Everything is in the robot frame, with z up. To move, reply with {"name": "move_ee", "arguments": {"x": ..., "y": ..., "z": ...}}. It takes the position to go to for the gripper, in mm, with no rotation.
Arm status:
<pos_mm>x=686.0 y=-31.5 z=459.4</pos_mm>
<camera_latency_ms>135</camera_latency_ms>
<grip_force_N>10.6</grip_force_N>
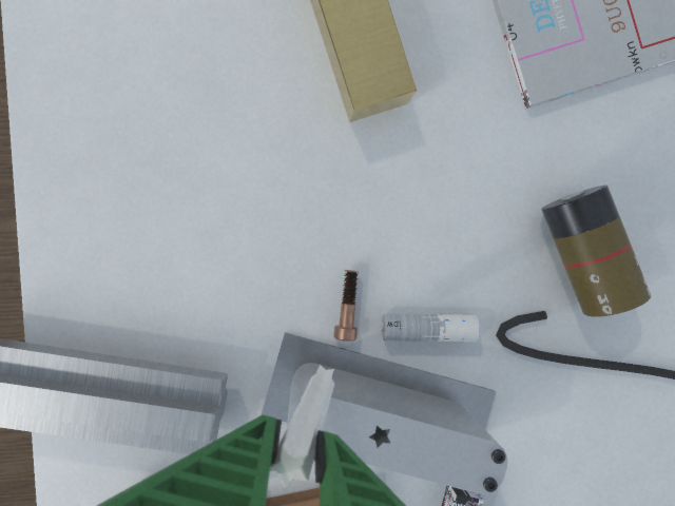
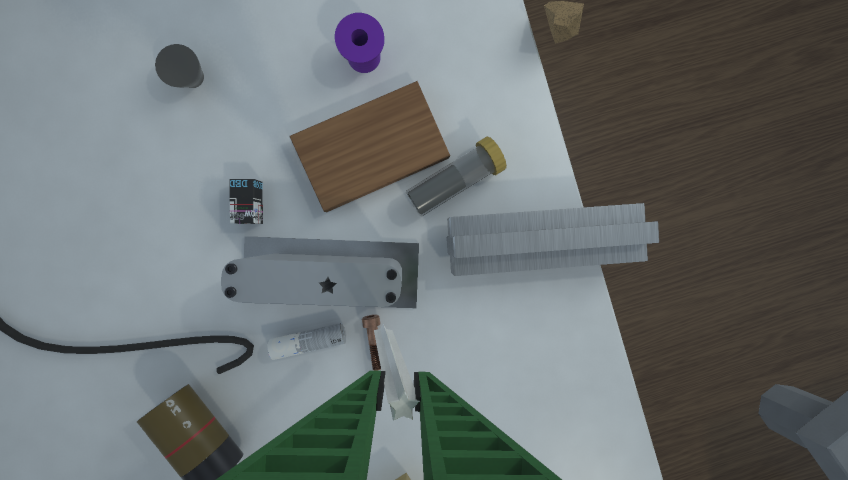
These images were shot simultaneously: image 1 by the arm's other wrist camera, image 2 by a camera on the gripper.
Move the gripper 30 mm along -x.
{"name": "move_ee", "arguments": {"x": 656.0, "y": -31.5, "z": 459.4}}
